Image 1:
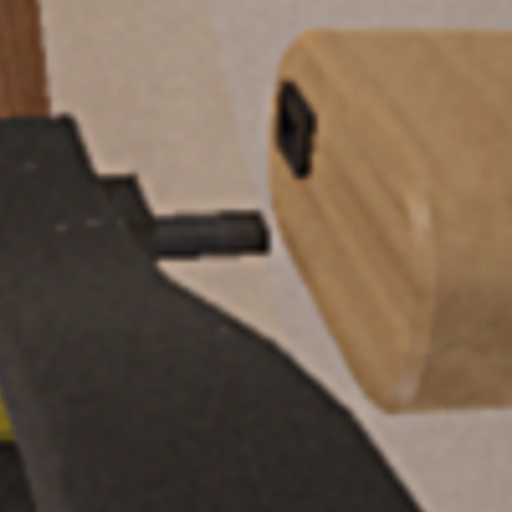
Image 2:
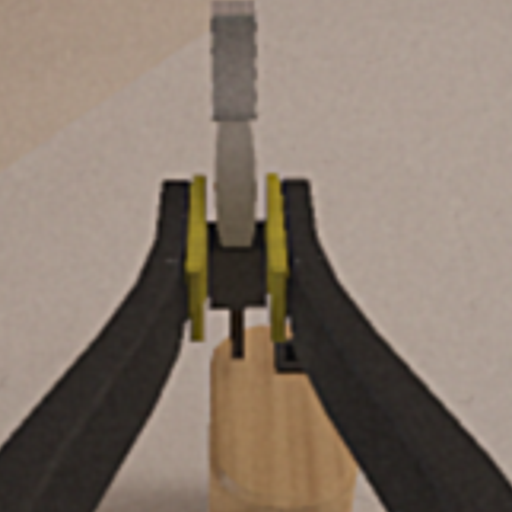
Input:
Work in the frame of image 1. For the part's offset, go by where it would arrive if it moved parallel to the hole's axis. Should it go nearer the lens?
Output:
Yes

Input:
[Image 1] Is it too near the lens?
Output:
No

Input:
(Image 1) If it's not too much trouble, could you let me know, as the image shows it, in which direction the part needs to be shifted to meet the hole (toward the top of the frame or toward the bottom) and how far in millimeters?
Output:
Toward the top of the frame, 9 mm
